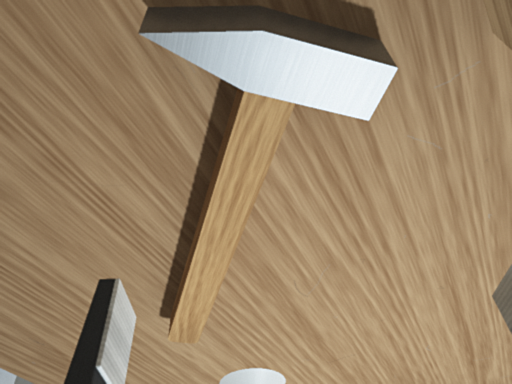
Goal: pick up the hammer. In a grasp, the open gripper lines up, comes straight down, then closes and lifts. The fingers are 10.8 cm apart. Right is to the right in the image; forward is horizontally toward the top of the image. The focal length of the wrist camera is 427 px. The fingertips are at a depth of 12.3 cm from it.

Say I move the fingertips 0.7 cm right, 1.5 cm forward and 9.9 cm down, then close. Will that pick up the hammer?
Yes

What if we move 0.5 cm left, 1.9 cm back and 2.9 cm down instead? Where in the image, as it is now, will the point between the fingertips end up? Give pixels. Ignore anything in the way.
(286, 249)

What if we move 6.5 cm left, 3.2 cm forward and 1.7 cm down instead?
(70, 172)
